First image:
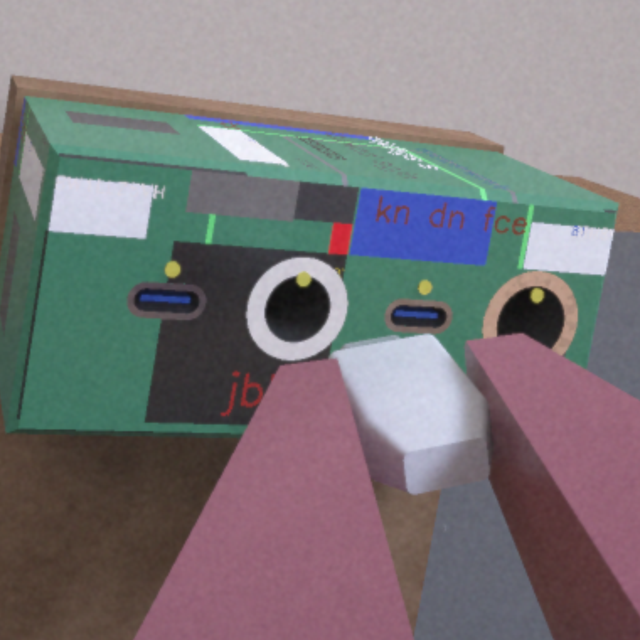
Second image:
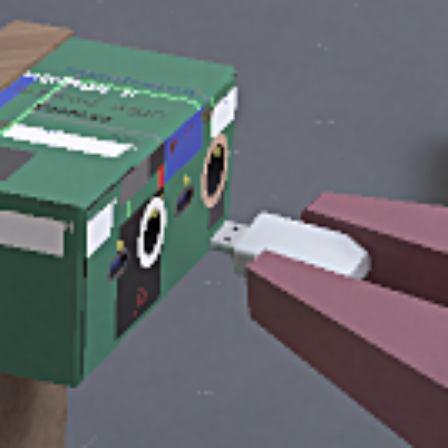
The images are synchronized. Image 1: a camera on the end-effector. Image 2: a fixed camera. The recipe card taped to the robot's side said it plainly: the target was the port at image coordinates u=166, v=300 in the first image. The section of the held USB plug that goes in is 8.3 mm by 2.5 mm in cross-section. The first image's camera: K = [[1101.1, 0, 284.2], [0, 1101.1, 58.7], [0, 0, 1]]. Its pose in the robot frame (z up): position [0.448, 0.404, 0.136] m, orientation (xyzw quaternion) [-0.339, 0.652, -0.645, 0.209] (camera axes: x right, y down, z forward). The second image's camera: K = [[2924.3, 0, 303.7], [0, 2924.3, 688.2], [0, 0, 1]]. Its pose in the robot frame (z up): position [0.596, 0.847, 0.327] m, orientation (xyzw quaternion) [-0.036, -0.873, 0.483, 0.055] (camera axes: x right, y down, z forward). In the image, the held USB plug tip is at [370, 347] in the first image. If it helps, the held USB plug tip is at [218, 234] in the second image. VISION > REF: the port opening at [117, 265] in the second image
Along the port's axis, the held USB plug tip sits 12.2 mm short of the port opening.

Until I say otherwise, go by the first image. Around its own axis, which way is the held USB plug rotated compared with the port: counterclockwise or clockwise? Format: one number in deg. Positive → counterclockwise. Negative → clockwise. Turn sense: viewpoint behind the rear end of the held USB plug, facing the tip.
17
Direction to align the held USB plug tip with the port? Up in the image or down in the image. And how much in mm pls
Up, 4.7 mm
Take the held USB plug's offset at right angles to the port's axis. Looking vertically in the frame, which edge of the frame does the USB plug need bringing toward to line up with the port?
The top edge
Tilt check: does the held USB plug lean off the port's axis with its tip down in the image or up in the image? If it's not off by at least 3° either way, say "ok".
ok
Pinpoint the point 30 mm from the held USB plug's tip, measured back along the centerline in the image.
[439, 455]
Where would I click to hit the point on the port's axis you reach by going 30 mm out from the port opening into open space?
[225, 396]
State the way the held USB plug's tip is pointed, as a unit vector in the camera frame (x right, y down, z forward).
[-0.16, -0.11, 0.98]
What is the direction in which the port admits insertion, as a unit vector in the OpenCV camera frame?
[-0.31, -0.13, 0.94]
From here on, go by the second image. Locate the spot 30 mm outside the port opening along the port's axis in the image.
[260, 293]
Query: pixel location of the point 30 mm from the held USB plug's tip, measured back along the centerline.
[348, 270]
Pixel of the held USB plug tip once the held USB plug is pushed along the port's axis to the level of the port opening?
[162, 224]
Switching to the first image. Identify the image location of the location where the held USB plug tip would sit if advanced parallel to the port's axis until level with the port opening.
[336, 314]
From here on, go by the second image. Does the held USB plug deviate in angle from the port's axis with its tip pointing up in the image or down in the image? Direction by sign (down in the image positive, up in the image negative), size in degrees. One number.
-4
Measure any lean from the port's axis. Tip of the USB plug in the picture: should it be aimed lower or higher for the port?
lower
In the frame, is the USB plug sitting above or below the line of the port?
Above
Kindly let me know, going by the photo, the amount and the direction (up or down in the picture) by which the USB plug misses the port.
Up, 9.8 mm
